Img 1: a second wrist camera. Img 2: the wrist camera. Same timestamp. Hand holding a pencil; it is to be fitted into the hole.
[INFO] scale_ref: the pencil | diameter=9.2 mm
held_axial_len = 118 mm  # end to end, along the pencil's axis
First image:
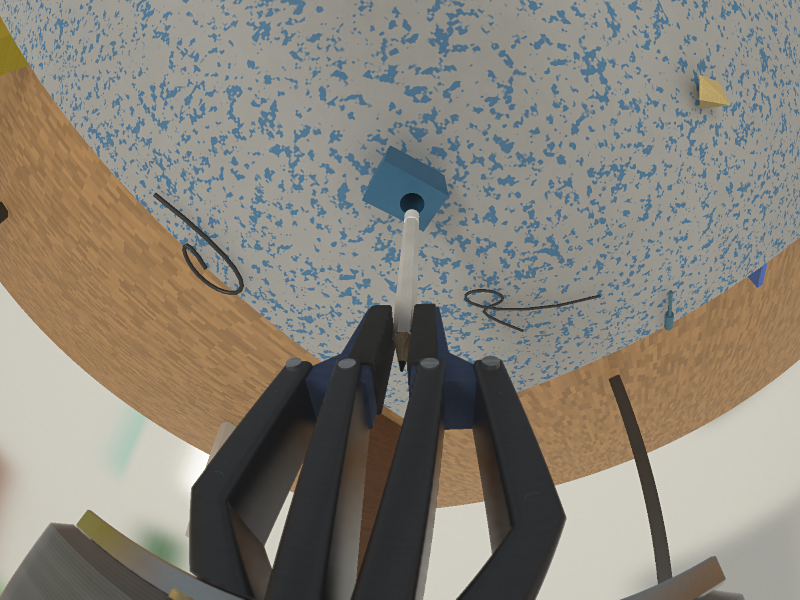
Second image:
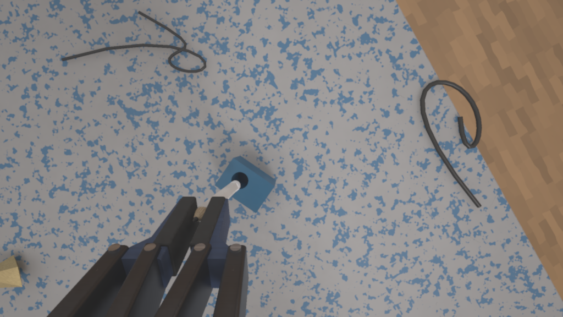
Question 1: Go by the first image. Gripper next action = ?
It's lined up and straight, so slide it straight in.
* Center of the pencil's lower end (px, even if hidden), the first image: (411, 215)
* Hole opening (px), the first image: (412, 204)
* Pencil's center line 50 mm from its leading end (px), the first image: (409, 259)
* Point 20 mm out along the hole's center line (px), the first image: (411, 216)
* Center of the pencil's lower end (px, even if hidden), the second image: (235, 185)
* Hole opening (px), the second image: (239, 180)
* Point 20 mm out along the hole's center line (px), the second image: (236, 183)
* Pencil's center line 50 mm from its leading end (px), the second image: (223, 195)
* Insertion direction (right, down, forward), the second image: [0.00, -0.07, 1.00]
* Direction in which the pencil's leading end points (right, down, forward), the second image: [0.00, -0.07, 1.00]
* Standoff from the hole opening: 21.0 mm
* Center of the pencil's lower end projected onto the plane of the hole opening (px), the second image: (239, 182)
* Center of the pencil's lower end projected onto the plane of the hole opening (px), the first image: (412, 202)
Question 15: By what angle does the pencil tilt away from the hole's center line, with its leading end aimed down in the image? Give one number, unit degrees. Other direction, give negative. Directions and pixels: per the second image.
0
